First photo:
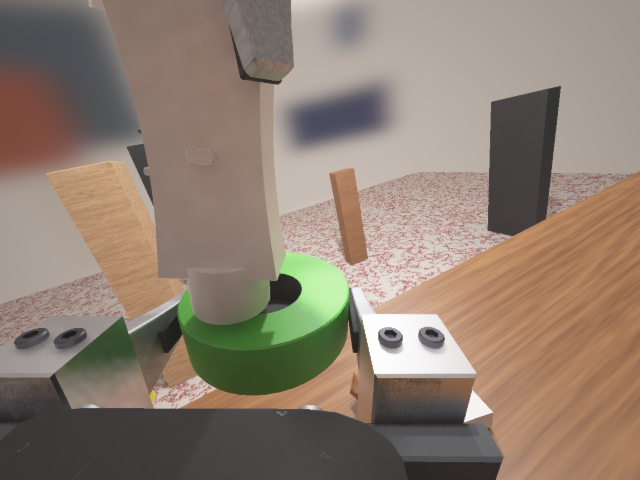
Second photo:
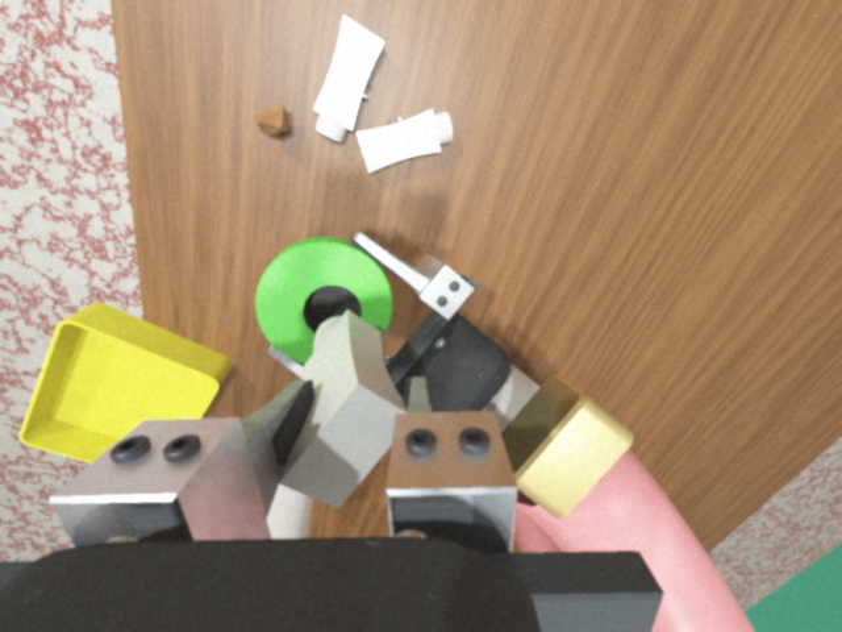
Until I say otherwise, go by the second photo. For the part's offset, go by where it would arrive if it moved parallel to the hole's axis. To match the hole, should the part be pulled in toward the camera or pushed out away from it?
Pulled in
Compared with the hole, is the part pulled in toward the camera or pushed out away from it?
Pushed out
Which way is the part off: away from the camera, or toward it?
away
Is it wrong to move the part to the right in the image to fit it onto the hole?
Yes
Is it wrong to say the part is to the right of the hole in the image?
No
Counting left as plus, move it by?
2.6 mm
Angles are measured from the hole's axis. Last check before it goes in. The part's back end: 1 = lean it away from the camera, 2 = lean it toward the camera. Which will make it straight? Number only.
1
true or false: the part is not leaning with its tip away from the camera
false
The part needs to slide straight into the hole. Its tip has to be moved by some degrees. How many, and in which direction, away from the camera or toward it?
3 degrees, toward the camera.
